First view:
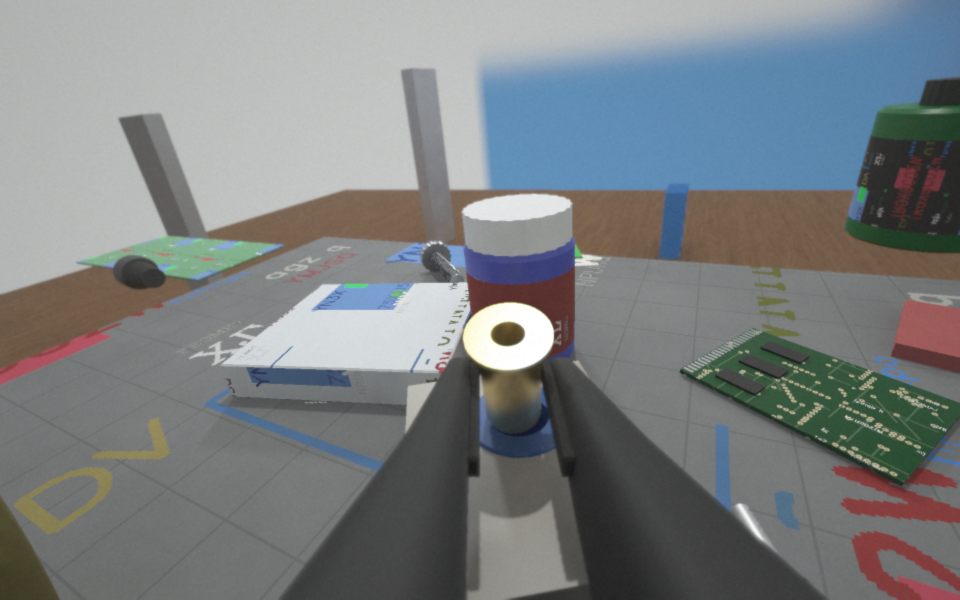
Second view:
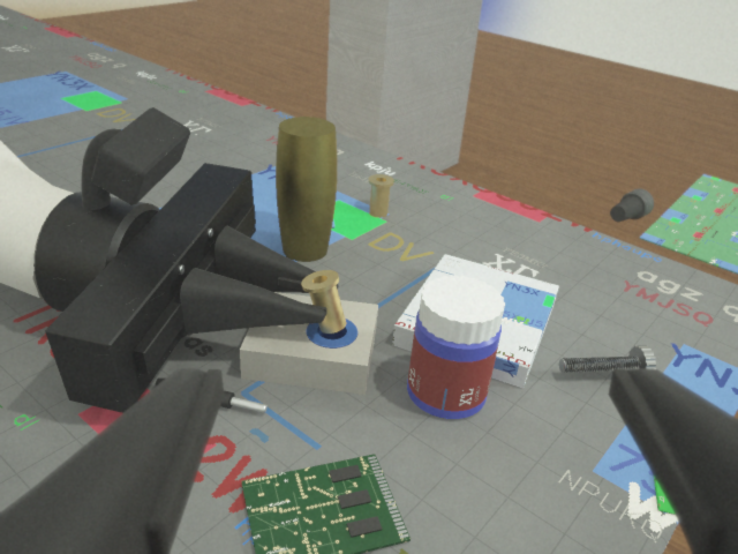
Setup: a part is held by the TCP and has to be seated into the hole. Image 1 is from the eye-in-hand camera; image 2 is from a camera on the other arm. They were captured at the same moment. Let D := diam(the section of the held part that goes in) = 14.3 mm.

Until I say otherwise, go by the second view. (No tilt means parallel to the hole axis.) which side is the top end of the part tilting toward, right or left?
left
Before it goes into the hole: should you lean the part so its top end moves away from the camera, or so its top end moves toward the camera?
toward
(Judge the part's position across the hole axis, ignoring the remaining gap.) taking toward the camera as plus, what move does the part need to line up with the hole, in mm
+1 mm
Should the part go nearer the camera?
Yes
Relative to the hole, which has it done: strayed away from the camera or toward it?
away
